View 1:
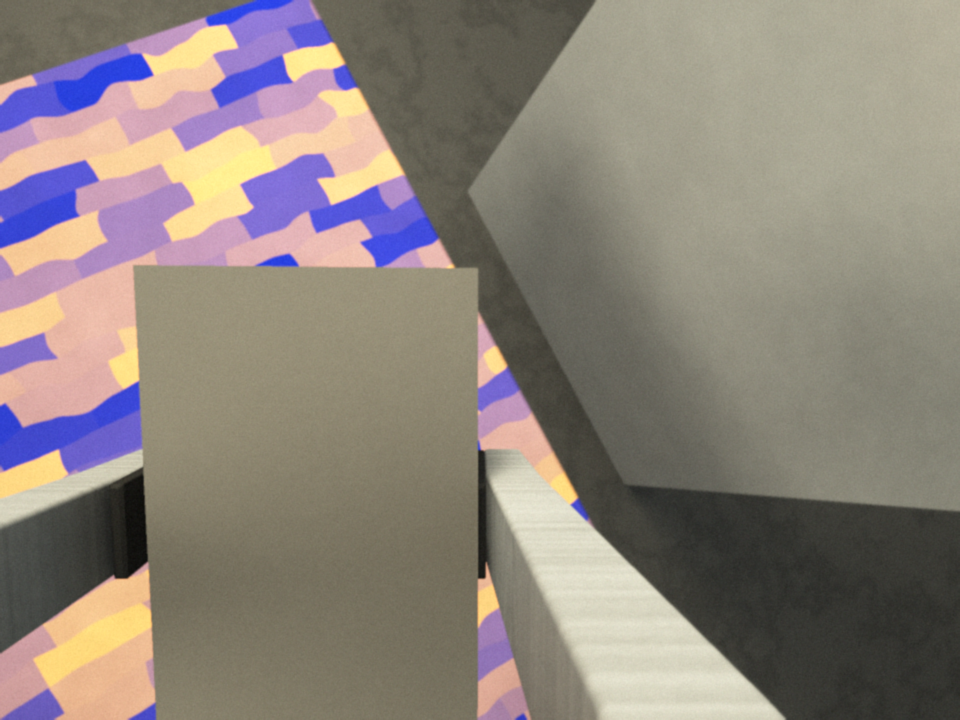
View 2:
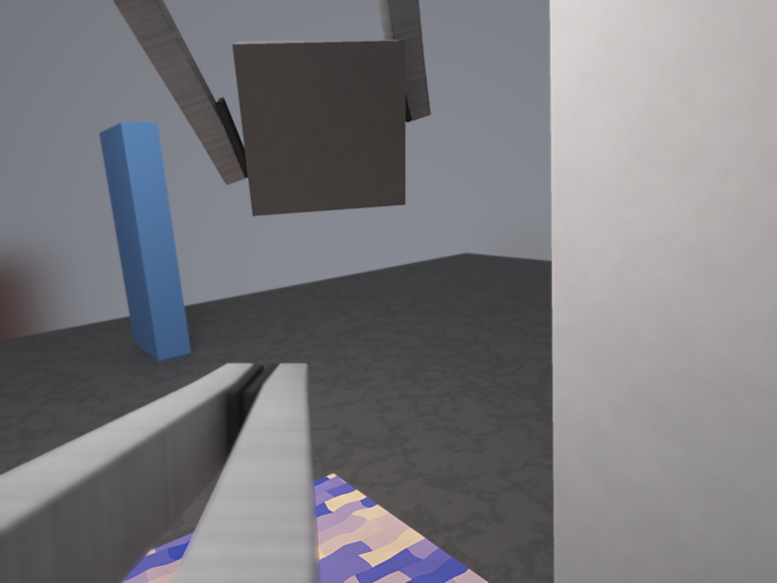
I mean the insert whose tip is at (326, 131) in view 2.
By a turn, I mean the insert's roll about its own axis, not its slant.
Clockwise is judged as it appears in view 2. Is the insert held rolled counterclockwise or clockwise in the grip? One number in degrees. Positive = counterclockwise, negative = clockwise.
-16

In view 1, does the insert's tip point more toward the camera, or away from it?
away

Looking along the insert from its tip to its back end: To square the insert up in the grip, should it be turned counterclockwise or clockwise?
counterclockwise

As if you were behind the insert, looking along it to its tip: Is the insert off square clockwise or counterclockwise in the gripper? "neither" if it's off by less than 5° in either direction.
counterclockwise

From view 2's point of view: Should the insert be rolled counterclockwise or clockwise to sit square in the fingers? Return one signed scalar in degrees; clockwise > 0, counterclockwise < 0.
-16
